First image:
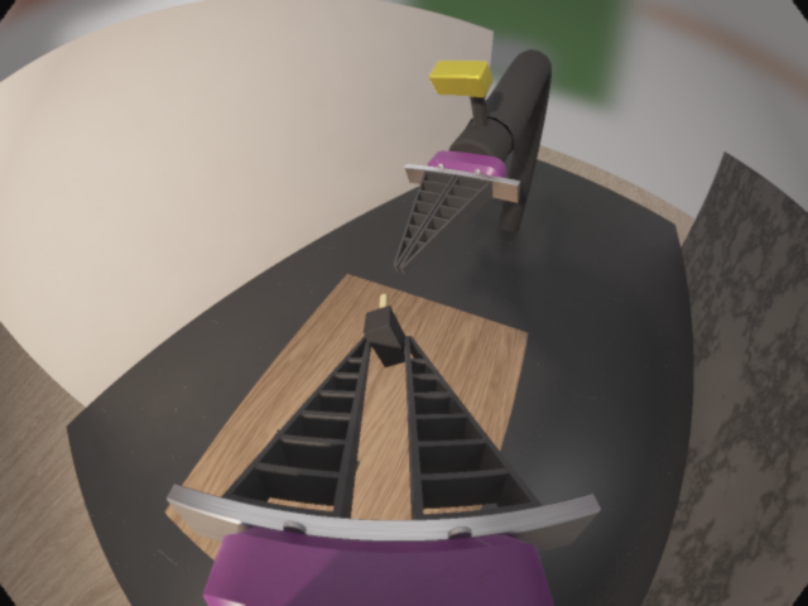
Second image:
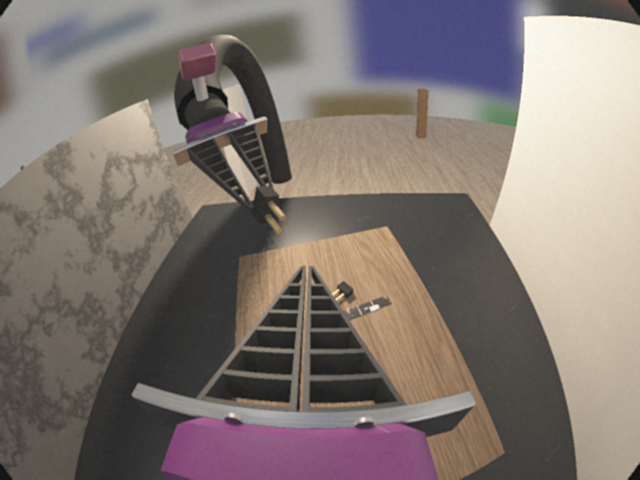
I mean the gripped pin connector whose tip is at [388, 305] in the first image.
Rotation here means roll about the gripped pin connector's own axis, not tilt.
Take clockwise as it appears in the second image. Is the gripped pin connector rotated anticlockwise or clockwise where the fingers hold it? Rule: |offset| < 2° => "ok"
clockwise

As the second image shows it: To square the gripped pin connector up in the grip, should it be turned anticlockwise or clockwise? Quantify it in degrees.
anticlockwise, 23°
